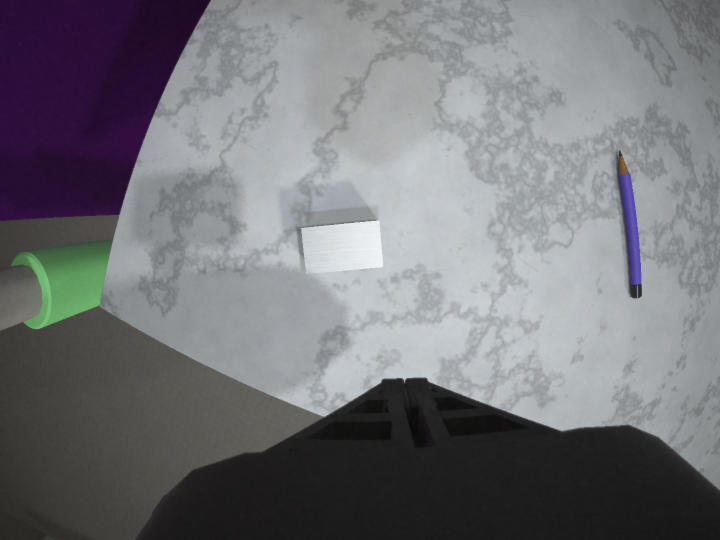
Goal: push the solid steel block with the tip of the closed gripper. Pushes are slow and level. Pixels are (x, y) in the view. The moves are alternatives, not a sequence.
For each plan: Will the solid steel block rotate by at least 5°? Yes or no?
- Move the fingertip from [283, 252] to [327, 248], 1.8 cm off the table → No
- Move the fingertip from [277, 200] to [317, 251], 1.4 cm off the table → Yes
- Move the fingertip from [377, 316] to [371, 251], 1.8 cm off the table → Yes
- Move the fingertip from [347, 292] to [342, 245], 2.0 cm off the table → No
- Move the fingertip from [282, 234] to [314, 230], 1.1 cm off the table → Yes
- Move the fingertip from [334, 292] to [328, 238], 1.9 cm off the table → Yes
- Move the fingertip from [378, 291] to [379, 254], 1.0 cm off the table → Yes
